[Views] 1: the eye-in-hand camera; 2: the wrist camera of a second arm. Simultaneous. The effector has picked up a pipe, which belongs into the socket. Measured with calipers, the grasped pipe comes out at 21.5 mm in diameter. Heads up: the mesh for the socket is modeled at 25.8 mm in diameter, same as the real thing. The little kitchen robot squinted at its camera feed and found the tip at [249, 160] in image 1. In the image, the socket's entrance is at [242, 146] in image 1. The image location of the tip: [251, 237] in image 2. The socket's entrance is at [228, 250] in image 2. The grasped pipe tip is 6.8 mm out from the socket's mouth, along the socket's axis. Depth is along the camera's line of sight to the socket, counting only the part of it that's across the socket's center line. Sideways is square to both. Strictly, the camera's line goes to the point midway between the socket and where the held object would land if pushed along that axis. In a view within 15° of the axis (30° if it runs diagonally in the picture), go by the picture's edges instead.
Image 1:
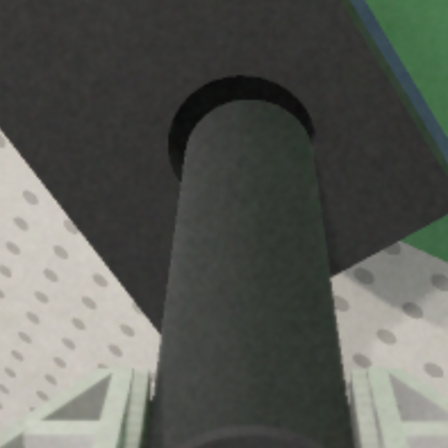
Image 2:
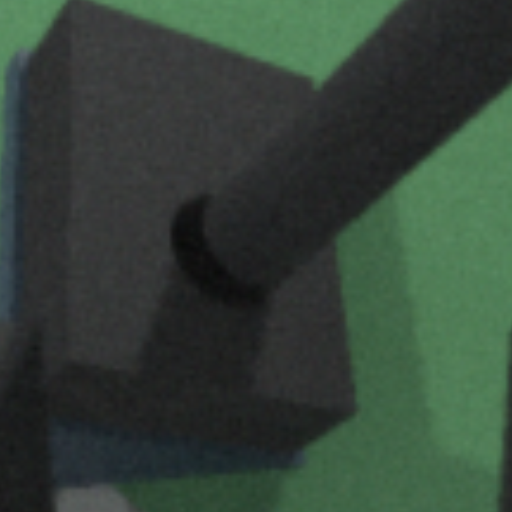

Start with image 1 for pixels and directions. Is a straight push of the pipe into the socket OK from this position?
Yes. It's lined up and straight, so slide it straight in.
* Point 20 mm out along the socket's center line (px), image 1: [241, 194]
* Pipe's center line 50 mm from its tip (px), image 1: [249, 312]
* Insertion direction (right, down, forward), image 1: [0.02, -0.43, 0.90]
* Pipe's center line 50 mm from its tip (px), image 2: [409, 87]
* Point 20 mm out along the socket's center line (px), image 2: [282, 198]
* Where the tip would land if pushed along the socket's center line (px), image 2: [233, 254]
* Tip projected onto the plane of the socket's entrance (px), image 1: [249, 145]
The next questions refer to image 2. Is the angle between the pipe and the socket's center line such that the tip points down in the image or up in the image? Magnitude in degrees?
0 deg
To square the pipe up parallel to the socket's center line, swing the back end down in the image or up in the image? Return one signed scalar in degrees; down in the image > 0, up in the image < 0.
0
